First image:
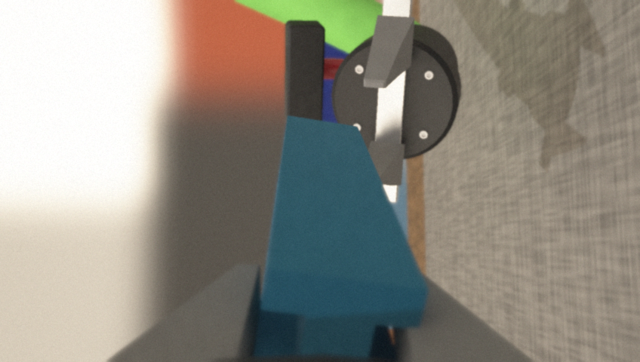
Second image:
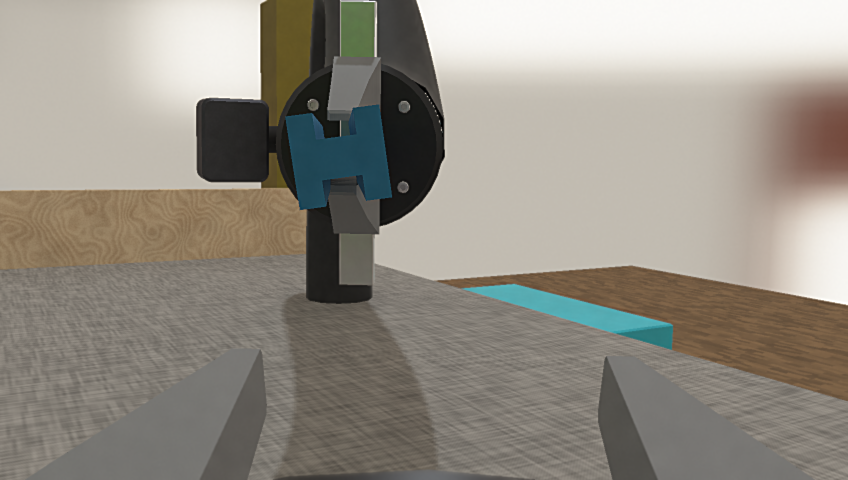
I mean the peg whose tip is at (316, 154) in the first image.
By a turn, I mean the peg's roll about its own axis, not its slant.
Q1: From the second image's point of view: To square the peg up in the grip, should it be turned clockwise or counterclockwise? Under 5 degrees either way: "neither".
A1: clockwise

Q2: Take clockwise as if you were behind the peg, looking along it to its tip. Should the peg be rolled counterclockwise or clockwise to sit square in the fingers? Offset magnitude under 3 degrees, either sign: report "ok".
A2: counterclockwise
